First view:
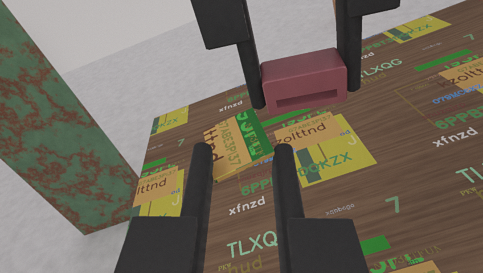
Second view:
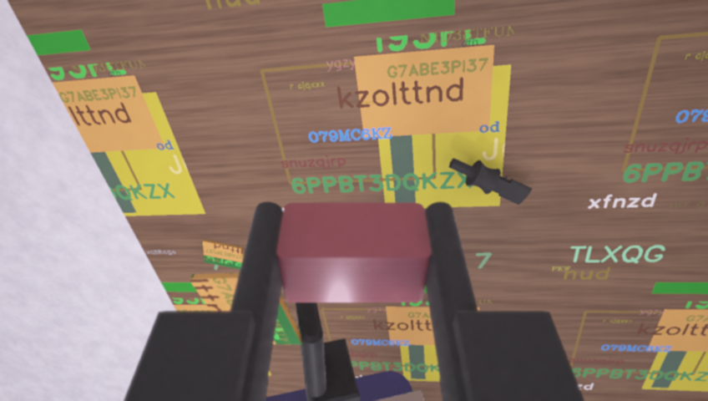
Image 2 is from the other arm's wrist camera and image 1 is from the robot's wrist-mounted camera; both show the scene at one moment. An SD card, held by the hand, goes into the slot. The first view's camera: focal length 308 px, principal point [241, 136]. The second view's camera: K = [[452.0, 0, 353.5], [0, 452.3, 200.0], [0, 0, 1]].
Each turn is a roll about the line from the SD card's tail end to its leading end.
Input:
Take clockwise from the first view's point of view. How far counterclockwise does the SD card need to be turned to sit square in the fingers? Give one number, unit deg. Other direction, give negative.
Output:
-23
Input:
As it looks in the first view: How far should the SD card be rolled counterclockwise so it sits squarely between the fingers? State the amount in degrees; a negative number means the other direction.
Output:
-23
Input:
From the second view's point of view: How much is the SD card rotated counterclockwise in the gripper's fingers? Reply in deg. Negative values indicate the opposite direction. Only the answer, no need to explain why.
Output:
-23
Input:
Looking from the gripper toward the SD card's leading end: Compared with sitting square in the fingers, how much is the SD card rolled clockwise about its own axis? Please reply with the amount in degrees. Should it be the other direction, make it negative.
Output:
-23
